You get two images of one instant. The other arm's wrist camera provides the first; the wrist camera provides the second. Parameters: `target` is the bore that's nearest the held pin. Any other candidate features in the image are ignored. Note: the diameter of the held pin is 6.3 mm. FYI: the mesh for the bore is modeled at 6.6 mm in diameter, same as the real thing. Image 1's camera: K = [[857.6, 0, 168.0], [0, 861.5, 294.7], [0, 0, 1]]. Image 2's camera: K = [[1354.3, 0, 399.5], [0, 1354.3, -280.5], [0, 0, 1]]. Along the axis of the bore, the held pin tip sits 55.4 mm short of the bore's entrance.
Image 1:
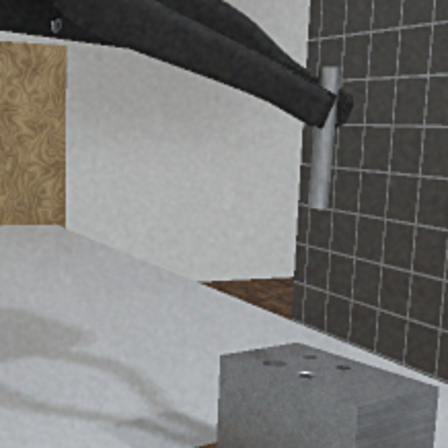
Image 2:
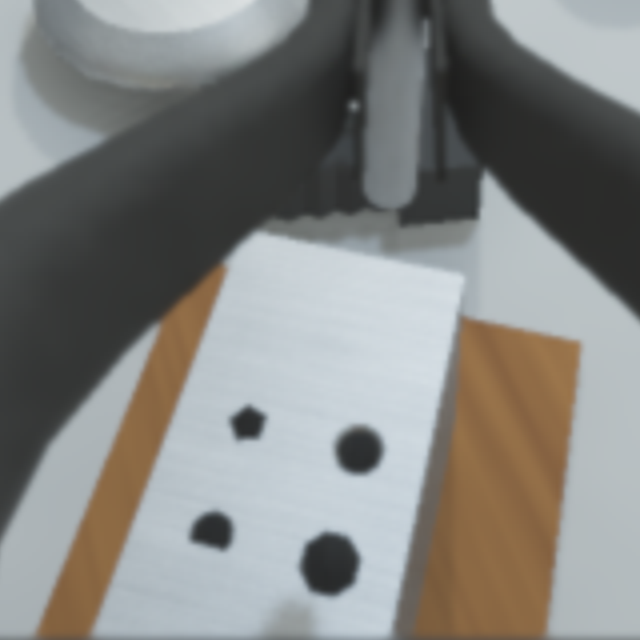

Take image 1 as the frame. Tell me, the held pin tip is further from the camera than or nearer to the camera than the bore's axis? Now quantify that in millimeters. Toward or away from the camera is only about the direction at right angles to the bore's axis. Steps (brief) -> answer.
Image 1: tip at (317, 207), bore at (307, 374)
Image 2: tip at (389, 187), bore at (358, 449)
Let g be the gap along the axis, d the offset away from image 1's camera, and s the offset to the right in image 1
s ≈ 0.0 mm
In image 1 it looks 52.0 mm out along the axis: 0.96 g + 0.28 d = 52.0
In image 2 it looks 4.0 mm across the axis (right is positive): -0.86 d - 0.5 s = 4.0
Solving: g = 55.5 mm, d = -4.7 mm
=> Nearer, 4.7 mm
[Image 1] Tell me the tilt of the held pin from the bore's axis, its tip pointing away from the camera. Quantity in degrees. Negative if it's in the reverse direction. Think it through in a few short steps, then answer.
If it were straight, the held pin would be seen about 85° from end-on
It's seen about 82° from end-on
Its rear end leans 85 - 82 = 3° nearer to the camera, so its tip points further from the camera
=> 3
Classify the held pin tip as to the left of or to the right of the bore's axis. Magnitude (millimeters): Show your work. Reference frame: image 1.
Tip at (317, 207), bore at (307, 374)
Gap along the axis ≈ 55.4 mm
Pushed straight in, it lands at (306, 378)
Its miss has a component of 0.0 px to the right
Scale that way ≈ 3.09 px/mm
Offset = 0.0 / 3.09 = 0.0 mm
=> 0.0 mm
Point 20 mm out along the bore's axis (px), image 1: (310, 315)
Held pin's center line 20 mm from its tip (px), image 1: (323, 142)
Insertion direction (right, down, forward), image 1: [-0.03, 0.98, 0.20]
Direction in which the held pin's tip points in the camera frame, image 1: [-0.04, 0.97, 0.24]
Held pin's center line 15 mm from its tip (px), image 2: (394, 101)
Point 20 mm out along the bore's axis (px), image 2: (358, 370)
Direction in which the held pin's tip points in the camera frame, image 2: [-0.04, 0.86, 0.51]
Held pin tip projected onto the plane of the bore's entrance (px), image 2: (385, 433)
